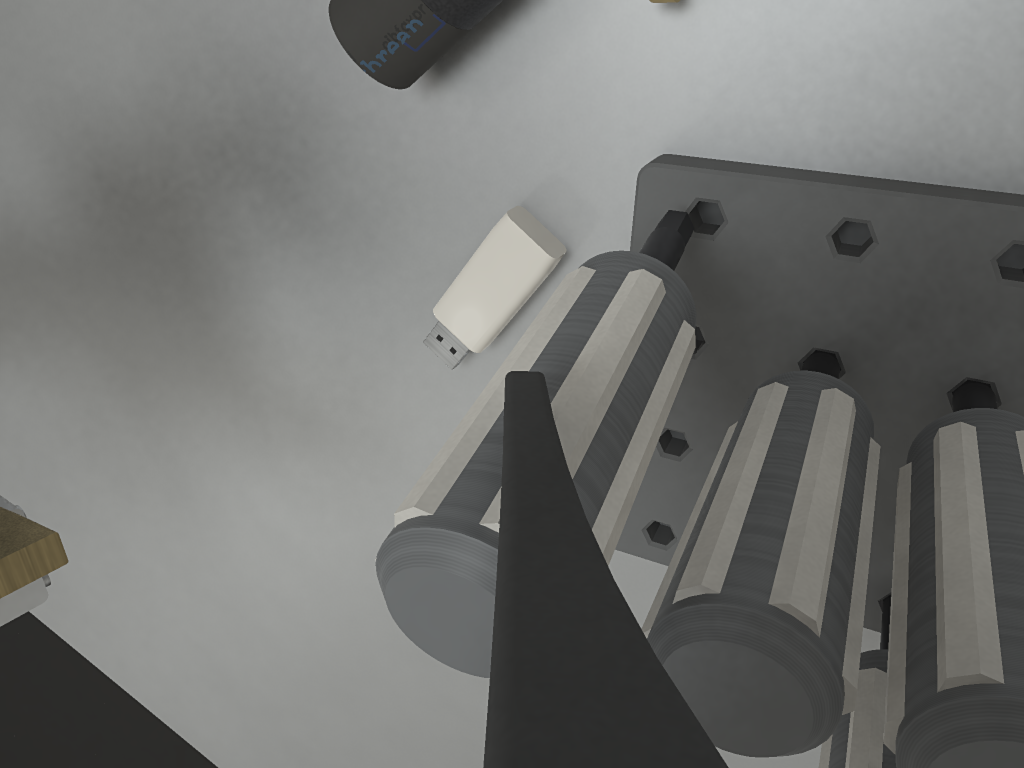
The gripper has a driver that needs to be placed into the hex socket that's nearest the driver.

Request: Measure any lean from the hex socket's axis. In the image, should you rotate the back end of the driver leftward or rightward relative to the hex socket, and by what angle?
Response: Leftward, 2°

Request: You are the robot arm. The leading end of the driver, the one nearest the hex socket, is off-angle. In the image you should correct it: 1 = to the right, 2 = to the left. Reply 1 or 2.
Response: 1

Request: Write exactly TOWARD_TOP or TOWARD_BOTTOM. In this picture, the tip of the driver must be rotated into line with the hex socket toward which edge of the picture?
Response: TOWARD_BOTTOM

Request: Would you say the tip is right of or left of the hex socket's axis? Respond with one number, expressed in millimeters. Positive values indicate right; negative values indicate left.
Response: -4.5

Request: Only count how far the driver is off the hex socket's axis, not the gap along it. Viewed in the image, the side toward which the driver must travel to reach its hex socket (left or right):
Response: Right

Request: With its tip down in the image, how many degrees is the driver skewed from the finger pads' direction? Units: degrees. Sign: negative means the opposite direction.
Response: -9
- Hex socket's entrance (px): (704, 219)
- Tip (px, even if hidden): (677, 224)
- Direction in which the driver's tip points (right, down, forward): [0.38, -0.56, 0.73]
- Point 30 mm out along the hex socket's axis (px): (669, 258)
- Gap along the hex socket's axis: 7.0 mm
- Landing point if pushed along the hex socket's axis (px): (684, 216)
